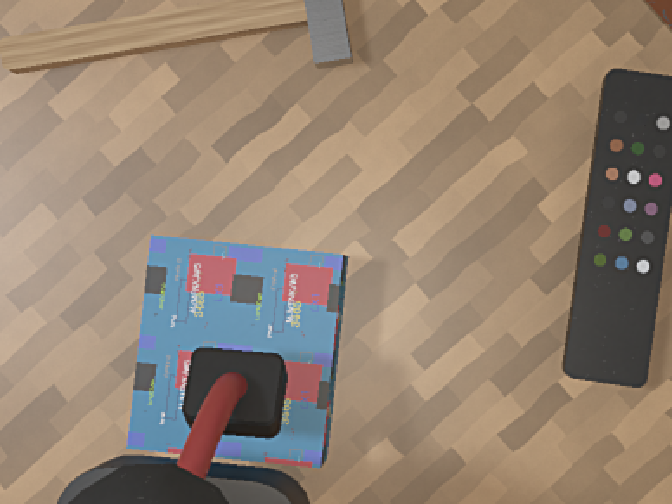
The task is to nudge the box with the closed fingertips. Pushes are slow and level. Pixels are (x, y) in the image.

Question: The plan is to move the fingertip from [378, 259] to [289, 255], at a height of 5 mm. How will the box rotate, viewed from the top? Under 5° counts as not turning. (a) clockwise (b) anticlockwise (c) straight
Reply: b
